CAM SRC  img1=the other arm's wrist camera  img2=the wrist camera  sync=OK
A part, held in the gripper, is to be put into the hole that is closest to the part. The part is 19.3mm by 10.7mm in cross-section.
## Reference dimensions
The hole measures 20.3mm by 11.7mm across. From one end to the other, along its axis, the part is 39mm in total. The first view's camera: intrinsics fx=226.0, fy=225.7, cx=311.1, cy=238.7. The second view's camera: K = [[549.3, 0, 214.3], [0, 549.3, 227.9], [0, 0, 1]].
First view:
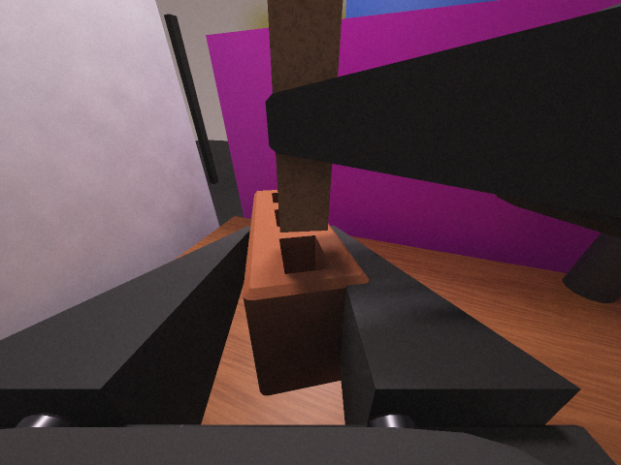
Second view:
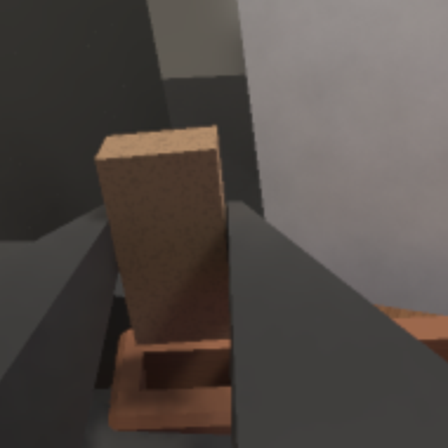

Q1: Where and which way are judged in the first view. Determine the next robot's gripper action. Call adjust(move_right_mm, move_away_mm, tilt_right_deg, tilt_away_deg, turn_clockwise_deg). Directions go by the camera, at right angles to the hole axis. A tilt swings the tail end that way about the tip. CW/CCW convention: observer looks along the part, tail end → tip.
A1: adjust(0.3, 0.1, -2, 5, -3)

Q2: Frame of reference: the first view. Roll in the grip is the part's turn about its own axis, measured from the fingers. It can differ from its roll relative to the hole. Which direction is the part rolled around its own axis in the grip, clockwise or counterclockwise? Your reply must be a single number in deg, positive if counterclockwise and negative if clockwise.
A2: 0

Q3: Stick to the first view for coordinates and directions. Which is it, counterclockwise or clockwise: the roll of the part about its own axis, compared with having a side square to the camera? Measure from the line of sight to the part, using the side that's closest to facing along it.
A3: Counterclockwise
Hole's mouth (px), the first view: (302, 251)
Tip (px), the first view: (300, 214)
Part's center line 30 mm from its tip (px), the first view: (299, 71)
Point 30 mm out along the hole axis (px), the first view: (298, 134)
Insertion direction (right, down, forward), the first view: [0.01, 0.90, 0.43]
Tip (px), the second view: (187, 324)
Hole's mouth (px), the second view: (189, 368)
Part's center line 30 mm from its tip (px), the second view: (165, 188)
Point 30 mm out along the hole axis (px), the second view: (183, 243)
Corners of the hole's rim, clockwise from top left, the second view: (142, 351), (235, 347), (240, 386), (138, 390)
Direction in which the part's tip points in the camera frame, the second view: [0.10, 0.87, 0.48]
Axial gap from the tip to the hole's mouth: 11.2 mm
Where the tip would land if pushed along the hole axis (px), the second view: (189, 367)
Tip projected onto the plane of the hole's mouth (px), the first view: (301, 251)
